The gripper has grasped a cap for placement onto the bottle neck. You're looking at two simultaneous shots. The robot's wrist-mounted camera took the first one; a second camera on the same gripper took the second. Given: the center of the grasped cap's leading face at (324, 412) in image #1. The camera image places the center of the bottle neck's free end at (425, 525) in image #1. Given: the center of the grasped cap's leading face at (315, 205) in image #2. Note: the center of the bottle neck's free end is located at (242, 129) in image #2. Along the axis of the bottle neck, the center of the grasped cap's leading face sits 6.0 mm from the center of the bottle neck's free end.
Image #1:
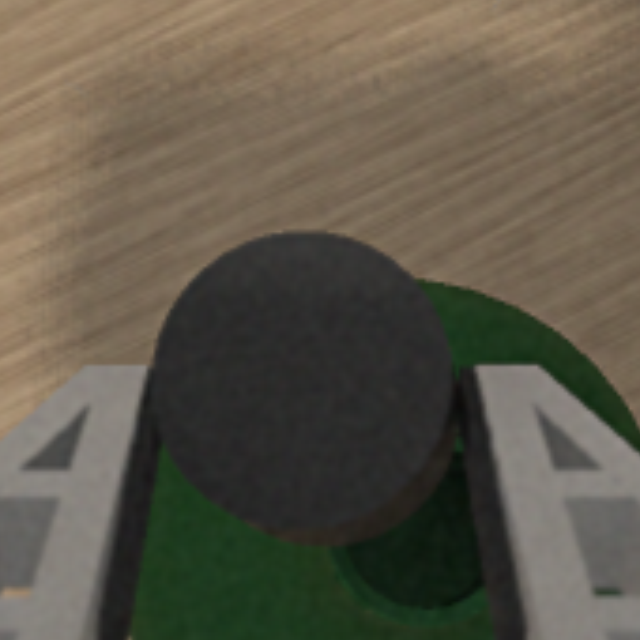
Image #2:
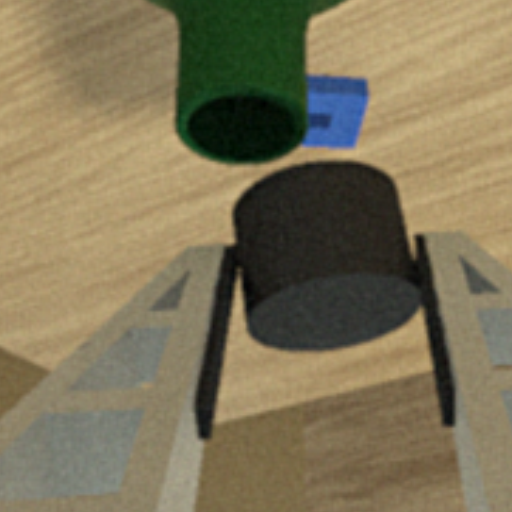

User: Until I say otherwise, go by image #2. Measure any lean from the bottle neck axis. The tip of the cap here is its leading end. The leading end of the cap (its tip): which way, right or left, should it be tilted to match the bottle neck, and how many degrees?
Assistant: Right, 7°
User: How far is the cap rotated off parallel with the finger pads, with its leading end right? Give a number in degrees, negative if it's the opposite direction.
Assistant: -7
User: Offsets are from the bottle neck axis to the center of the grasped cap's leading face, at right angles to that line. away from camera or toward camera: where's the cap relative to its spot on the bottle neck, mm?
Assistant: away from camera, 7.7 mm
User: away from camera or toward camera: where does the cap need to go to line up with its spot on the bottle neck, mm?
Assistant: toward camera, 7.7 mm
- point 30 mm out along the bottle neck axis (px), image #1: (457, 500)
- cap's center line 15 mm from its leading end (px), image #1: (299, 377)
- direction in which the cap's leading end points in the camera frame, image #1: [0.12, 0.18, 0.98]
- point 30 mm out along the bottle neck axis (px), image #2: (239, 361)
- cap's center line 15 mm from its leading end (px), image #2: (334, 315)
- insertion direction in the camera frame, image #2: [-0.03, -0.86, 0.51]
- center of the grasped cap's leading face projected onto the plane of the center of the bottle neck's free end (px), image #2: (313, 165)
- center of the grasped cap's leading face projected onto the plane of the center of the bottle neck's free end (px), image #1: (324, 421)
